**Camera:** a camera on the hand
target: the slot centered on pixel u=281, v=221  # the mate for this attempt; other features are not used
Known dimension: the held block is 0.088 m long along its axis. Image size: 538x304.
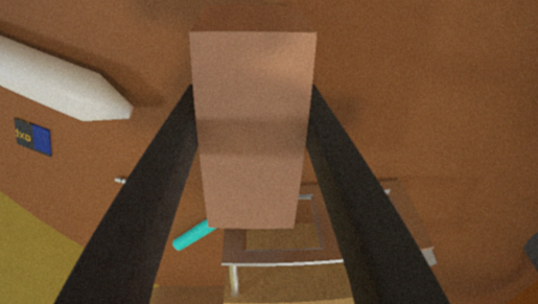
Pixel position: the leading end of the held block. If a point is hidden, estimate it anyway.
[251, 198]

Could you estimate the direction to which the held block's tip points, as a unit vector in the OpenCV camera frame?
[-0.01, 0.89, 0.46]

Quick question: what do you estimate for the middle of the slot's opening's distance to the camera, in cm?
19.1 cm

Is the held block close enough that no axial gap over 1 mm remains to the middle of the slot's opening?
No

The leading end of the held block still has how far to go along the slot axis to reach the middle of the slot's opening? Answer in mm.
30.1 mm

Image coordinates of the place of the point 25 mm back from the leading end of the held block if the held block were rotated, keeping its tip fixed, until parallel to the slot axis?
[250, 158]

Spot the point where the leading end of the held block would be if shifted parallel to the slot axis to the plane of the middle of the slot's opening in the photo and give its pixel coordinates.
[251, 236]

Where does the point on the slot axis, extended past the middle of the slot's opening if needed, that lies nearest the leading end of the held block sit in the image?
[284, 182]

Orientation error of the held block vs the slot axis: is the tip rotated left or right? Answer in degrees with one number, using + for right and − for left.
-1

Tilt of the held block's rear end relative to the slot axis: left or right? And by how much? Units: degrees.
1° right

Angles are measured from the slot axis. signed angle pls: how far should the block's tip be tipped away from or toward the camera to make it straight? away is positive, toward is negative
-2°

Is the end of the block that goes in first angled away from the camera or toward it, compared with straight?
away

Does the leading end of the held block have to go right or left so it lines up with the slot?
Right

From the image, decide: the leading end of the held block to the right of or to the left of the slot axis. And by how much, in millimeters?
16.5 mm left

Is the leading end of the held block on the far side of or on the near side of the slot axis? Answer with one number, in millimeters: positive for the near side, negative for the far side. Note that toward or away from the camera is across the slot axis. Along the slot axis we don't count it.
12.6

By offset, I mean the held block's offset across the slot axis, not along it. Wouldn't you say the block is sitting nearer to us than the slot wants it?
Yes
